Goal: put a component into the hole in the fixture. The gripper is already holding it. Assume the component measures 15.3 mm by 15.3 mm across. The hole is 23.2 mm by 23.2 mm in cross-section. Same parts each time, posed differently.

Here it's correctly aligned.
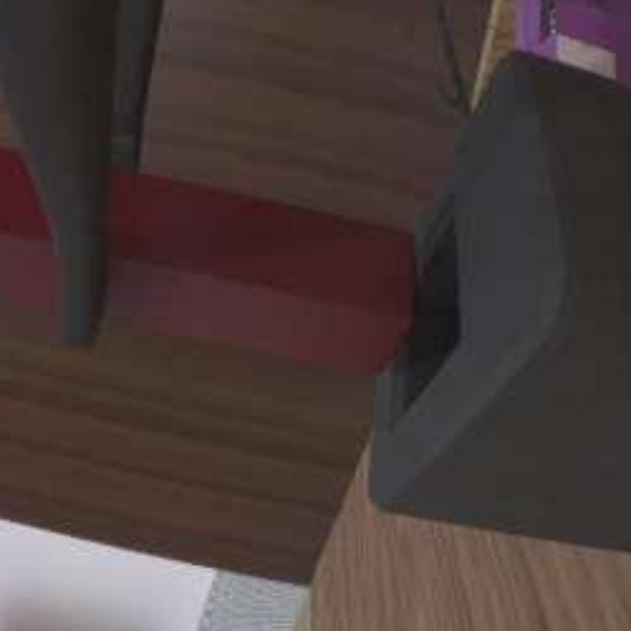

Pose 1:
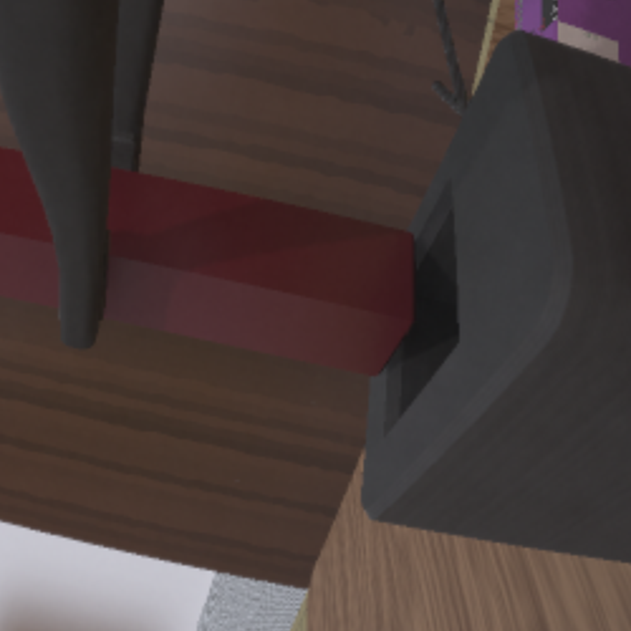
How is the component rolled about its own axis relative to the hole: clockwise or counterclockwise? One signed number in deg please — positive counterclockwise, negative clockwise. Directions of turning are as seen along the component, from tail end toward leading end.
0
